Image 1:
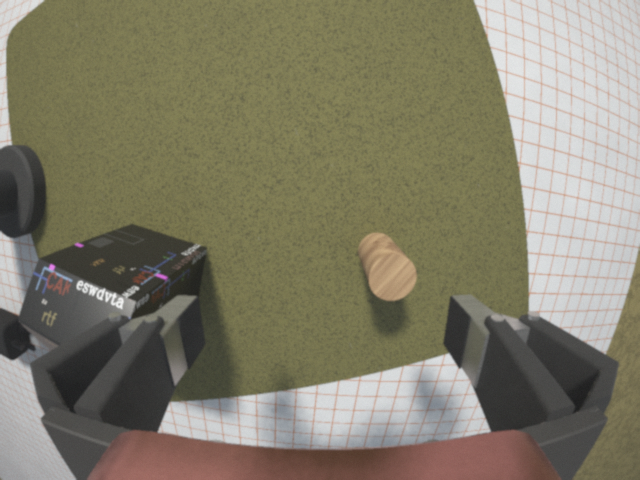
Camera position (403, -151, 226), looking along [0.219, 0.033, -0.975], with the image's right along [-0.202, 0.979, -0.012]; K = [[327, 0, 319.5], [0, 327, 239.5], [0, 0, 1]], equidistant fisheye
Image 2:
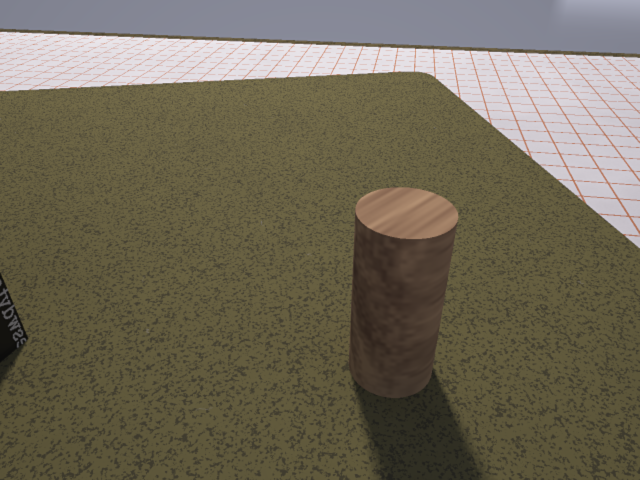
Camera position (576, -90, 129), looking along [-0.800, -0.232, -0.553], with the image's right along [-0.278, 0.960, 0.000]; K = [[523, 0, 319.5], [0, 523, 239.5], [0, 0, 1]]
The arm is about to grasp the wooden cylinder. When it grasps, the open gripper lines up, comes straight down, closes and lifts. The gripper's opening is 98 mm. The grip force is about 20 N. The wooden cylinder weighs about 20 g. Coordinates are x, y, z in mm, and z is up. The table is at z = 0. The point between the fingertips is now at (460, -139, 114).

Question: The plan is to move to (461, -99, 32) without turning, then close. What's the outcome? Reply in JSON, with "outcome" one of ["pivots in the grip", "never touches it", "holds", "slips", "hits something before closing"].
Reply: {"outcome": "holds"}
